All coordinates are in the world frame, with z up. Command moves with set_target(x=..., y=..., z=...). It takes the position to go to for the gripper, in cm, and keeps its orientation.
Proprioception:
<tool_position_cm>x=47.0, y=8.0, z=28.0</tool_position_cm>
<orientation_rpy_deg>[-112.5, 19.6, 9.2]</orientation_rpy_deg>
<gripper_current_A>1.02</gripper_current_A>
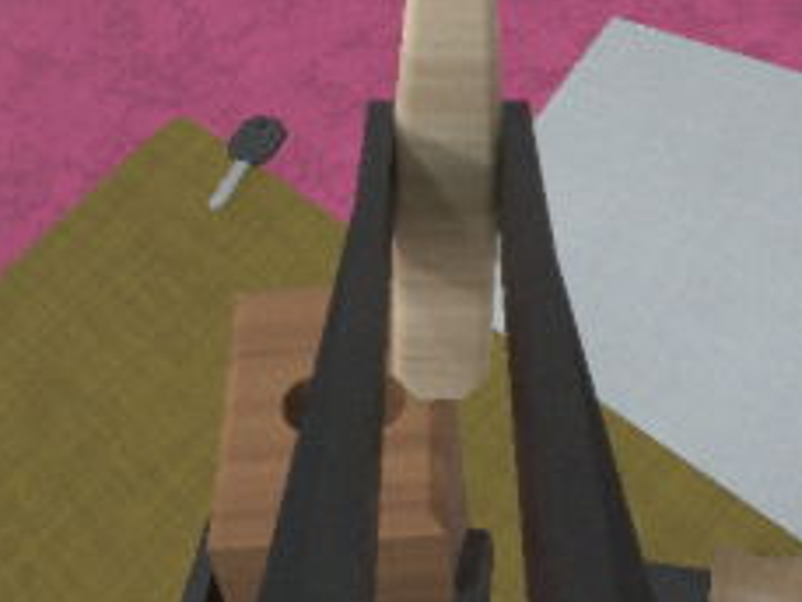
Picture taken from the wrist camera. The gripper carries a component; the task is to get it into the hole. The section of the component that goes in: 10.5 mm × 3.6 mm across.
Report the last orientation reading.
[-112.5, 19.6, 9.2]
